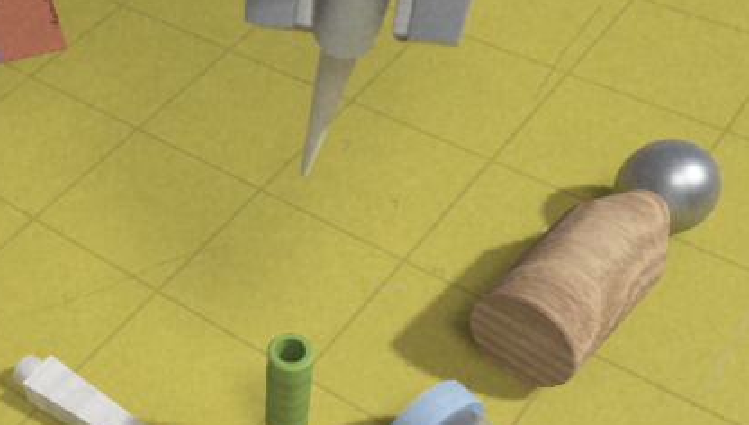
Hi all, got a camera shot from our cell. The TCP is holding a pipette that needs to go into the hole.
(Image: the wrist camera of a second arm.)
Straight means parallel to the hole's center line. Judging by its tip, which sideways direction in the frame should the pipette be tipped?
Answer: Right
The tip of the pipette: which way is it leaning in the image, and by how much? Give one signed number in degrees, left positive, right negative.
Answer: 9°
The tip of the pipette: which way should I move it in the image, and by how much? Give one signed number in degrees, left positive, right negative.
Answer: -9°
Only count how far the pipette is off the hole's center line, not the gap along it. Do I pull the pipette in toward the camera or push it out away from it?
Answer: Push it out away from the camera, 4 mm.
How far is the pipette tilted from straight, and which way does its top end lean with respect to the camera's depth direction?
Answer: 5 degrees, top end toward the camera
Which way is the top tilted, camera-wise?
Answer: Toward the camera.
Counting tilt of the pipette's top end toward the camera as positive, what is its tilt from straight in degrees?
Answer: 5°
